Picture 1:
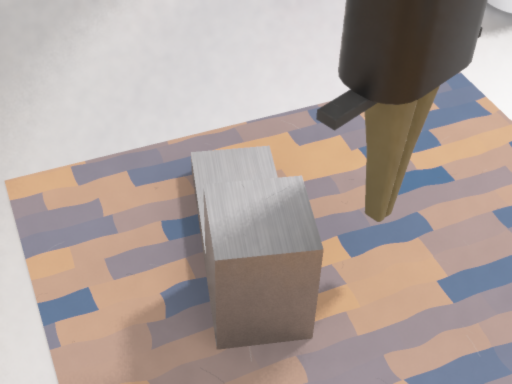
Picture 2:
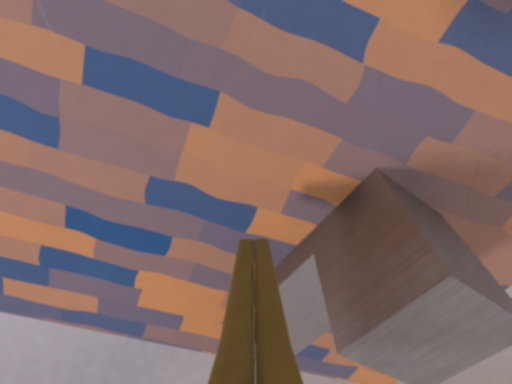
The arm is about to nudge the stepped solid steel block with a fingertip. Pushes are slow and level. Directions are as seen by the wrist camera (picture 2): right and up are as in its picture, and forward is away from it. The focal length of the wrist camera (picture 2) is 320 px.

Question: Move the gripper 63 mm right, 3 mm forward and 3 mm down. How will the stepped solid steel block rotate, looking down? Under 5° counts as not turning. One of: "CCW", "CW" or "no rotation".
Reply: CW

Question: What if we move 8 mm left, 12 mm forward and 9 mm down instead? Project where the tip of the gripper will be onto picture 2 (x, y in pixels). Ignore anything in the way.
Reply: (234, 263)
